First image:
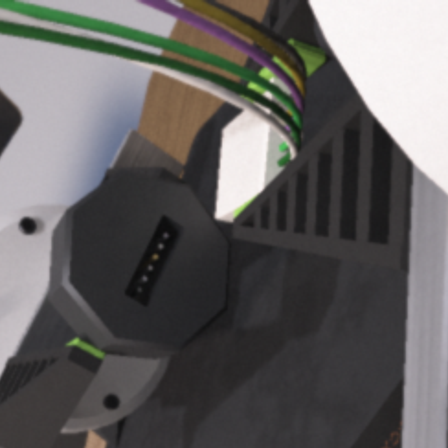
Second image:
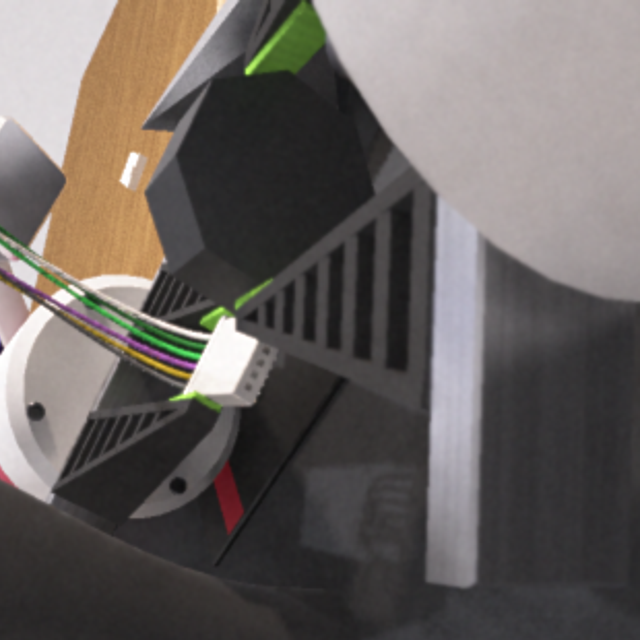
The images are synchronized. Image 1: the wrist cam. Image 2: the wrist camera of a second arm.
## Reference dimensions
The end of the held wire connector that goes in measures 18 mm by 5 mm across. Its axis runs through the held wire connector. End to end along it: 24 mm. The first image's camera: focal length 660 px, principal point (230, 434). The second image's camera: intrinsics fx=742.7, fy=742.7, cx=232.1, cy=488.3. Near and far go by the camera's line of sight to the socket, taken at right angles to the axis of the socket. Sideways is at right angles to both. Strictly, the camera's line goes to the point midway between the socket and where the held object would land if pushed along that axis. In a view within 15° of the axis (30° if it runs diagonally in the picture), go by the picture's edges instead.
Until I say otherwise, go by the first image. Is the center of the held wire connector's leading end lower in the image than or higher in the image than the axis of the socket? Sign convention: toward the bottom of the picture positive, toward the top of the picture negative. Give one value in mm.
-19
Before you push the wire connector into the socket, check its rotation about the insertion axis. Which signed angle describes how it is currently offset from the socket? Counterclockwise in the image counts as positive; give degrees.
+22.9°
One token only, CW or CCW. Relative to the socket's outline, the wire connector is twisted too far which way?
CCW
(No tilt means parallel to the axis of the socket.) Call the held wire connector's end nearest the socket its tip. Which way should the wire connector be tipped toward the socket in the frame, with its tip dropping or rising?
dropping
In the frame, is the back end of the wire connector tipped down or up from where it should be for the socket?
down
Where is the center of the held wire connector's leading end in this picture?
(230, 176)
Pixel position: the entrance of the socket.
(155, 260)
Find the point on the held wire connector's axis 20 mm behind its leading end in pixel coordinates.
(272, 147)
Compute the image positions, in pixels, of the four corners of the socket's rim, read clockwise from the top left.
(163, 213), (185, 228), (147, 307), (123, 293)
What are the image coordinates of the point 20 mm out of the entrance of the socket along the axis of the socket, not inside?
(193, 232)
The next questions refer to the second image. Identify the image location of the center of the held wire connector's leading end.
(263, 356)
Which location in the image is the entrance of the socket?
(242, 220)
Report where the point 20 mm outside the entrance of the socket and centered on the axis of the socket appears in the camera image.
(199, 254)
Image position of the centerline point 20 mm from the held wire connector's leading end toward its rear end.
(219, 362)
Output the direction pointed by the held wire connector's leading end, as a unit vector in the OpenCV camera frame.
[0.41, 0.10, -0.91]
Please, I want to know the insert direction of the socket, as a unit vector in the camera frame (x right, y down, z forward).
[0.42, -0.02, -0.91]
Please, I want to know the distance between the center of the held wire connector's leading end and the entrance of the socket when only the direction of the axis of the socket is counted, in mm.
1 mm
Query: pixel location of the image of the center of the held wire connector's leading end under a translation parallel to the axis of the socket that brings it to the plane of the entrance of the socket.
(266, 355)
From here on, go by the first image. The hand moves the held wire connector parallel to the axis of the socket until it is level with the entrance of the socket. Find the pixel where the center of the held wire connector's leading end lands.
(227, 178)
